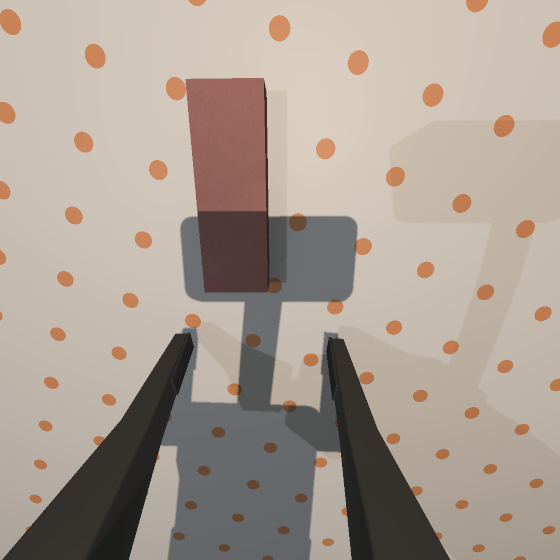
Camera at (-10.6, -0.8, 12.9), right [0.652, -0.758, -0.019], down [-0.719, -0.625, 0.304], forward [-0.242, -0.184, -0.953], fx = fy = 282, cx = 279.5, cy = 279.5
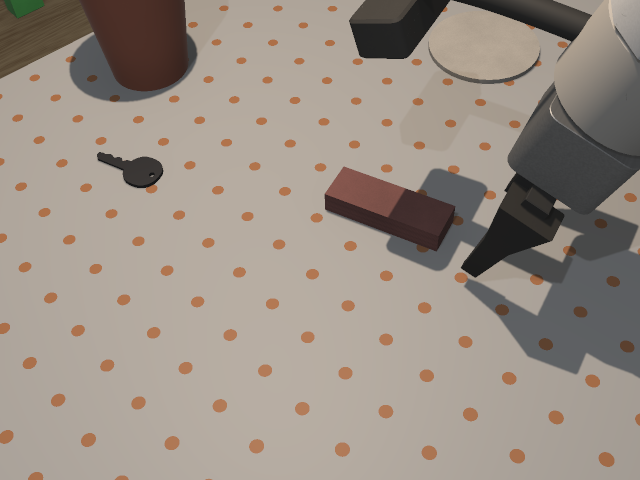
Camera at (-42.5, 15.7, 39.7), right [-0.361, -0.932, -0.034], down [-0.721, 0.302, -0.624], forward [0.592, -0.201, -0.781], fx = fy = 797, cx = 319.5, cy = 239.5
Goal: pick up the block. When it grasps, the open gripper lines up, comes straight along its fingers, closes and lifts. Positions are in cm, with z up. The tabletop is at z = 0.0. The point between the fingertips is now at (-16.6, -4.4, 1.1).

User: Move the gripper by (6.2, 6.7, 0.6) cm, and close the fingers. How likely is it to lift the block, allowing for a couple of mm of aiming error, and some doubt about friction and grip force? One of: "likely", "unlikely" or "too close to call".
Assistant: too close to call

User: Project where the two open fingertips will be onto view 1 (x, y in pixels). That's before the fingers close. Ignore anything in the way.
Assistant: (135, 123) and (314, 128)
